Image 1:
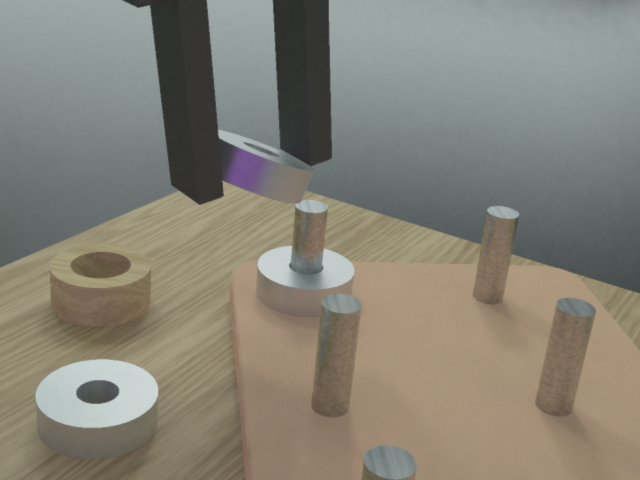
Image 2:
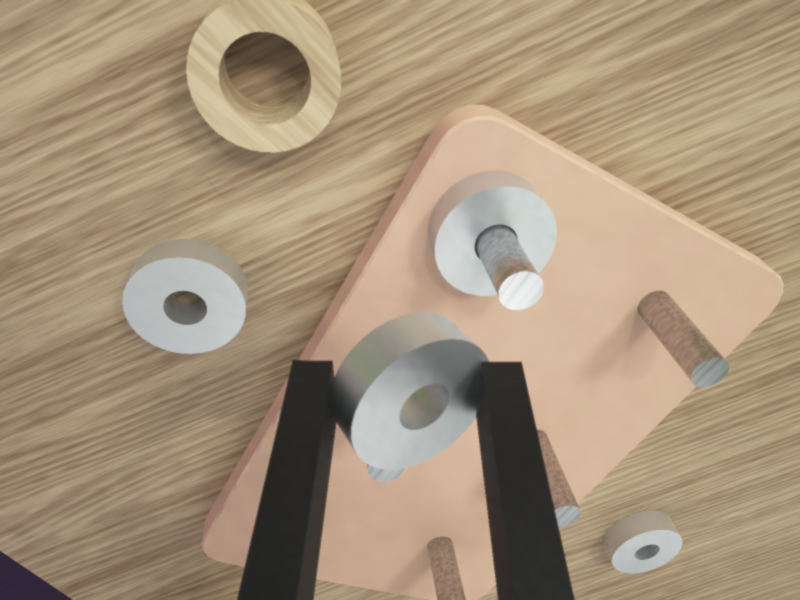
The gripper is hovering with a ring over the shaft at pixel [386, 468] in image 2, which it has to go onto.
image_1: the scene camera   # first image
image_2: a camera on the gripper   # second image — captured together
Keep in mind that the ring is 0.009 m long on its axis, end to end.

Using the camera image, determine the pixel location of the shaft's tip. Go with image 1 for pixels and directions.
(341, 303)
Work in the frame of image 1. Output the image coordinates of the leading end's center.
(249, 182)
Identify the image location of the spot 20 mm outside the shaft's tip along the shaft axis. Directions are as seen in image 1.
(350, 227)
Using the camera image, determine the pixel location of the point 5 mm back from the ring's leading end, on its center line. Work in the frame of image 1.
(255, 165)
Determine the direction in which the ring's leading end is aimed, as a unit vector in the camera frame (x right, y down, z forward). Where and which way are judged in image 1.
[-0.36, 0.92, 0.17]
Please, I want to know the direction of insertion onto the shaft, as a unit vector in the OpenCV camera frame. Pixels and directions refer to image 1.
[-0.09, 0.91, 0.41]
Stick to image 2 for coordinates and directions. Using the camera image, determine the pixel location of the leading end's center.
(399, 376)
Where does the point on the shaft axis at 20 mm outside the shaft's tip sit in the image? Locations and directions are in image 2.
(397, 537)
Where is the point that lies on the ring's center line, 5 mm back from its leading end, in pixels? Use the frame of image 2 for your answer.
(412, 392)
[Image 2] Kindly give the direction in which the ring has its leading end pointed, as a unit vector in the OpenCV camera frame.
[-0.48, -0.50, 0.72]
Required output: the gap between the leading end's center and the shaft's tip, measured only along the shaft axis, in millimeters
14.9 mm
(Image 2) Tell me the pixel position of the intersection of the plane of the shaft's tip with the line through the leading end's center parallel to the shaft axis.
(390, 330)
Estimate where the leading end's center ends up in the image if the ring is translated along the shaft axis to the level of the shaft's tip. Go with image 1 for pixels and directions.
(246, 232)
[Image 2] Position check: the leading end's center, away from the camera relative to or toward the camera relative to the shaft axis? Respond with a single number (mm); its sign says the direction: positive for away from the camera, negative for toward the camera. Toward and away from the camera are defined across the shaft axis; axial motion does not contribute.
-44.0
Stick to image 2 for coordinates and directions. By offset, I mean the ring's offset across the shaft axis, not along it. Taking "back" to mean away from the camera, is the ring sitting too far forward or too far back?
too far forward
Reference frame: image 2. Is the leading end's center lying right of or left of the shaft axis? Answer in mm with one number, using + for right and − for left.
6.4
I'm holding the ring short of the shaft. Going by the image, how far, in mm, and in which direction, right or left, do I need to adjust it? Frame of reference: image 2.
6.4 mm, left
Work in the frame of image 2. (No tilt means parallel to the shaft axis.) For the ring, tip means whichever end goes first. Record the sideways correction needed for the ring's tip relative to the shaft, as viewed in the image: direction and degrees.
Right, 21°
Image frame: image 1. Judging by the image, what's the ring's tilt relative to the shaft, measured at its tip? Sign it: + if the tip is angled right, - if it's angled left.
-16°
